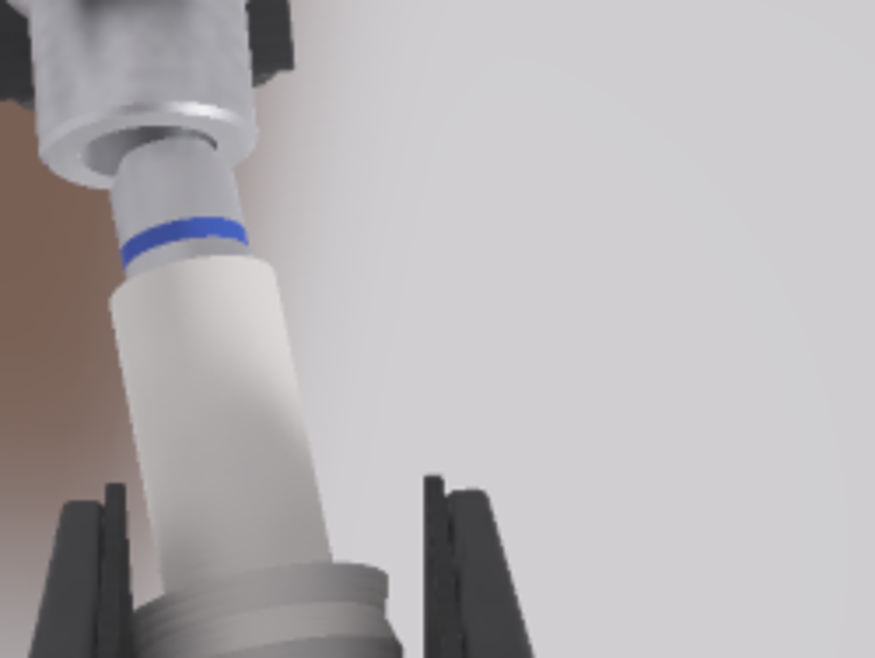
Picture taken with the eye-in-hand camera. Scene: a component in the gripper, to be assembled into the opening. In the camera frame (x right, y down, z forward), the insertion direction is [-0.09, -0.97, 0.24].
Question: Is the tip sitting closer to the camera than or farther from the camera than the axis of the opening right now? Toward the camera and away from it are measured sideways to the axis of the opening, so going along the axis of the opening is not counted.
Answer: closer

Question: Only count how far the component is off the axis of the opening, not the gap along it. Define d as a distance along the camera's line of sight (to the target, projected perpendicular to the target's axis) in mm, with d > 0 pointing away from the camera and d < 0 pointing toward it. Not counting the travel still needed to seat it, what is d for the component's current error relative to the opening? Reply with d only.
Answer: -5

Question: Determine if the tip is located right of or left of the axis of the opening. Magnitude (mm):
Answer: right, 1 mm

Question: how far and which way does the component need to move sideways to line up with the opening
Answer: 1 mm left

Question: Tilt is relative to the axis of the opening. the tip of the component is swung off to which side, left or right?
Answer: left

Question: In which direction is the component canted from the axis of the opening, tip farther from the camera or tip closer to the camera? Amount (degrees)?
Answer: farther, 1°
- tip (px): (166, 158)
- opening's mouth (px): (148, 152)
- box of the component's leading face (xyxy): [120, 137, 213, 178]
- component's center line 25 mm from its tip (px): (253, 602)
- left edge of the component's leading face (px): (120, 166)
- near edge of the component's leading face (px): (165, 139)
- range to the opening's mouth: 16.4 cm
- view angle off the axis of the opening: 68°
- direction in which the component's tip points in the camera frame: [-0.19, -0.95, 0.26]
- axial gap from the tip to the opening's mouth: 2 mm
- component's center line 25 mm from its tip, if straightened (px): (204, 611)
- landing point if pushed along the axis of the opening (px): (163, 118)
